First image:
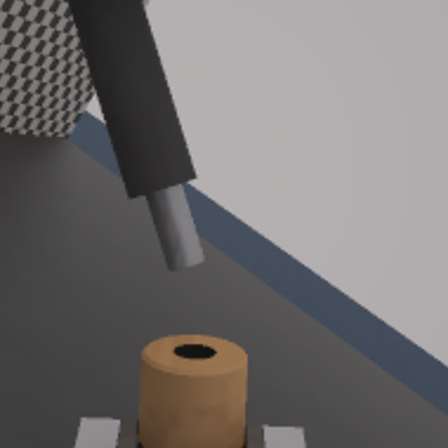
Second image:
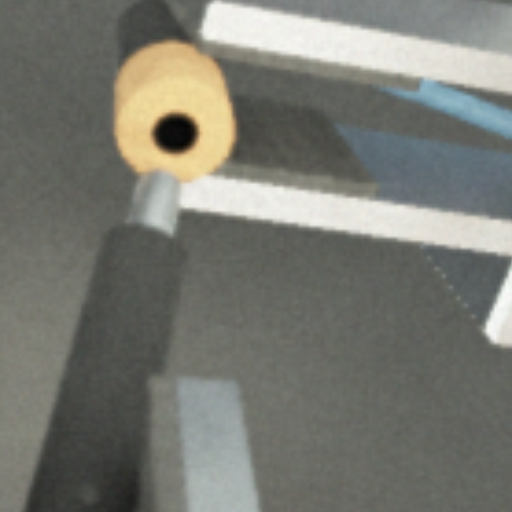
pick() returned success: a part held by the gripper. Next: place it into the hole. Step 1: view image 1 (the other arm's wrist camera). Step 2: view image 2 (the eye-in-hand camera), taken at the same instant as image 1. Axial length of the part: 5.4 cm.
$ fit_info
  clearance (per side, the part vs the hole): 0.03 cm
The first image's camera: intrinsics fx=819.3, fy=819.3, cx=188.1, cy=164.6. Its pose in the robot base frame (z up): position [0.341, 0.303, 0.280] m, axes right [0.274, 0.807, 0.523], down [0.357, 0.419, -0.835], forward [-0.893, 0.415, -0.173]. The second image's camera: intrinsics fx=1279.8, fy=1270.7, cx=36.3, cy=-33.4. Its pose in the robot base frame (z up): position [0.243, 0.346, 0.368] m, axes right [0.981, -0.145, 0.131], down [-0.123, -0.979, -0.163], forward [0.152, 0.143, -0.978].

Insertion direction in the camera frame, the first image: [-0.04, 0.99, 0.13]
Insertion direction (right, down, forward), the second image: [0.04, -0.32, 0.95]
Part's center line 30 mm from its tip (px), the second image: (85, 489)
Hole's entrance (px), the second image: (175, 133)
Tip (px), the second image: (160, 184)
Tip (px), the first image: (186, 265)
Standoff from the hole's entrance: 0.9 cm
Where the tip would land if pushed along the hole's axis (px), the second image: (156, 140)
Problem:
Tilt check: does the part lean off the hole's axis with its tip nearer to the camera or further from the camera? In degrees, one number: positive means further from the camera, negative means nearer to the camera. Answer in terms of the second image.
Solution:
-16
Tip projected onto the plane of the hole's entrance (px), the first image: (183, 345)
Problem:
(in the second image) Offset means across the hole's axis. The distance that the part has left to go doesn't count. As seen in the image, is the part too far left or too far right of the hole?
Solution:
Too far left
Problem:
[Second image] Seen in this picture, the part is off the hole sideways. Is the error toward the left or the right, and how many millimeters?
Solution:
Toward the left, 2 mm
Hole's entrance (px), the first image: (194, 351)
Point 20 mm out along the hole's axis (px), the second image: (190, 245)
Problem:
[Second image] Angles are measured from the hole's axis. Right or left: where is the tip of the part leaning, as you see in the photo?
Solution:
right
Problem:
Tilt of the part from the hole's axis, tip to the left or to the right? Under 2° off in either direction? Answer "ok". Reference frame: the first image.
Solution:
Right
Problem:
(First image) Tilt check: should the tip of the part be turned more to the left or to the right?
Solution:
left
